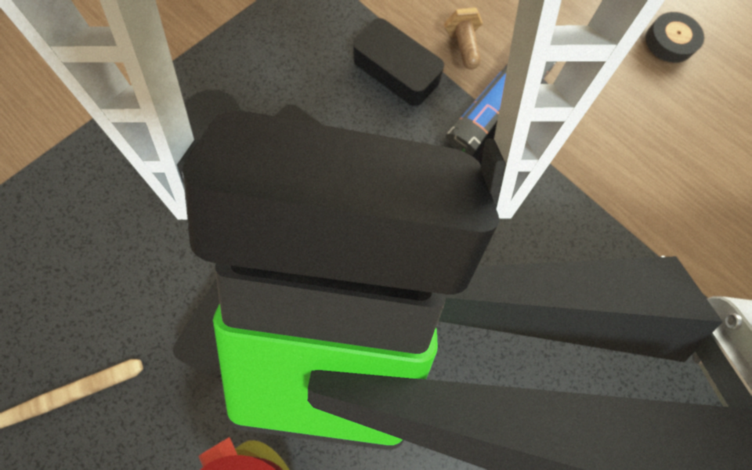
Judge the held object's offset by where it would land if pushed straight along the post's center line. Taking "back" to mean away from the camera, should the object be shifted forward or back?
back
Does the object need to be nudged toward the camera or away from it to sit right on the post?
Away from it
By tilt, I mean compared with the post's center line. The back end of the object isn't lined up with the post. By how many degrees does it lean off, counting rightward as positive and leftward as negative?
+3°
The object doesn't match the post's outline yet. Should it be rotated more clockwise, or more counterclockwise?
It should be rotated more clockwise.
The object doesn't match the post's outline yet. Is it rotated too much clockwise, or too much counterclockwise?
It's rotated too much counterclockwise.
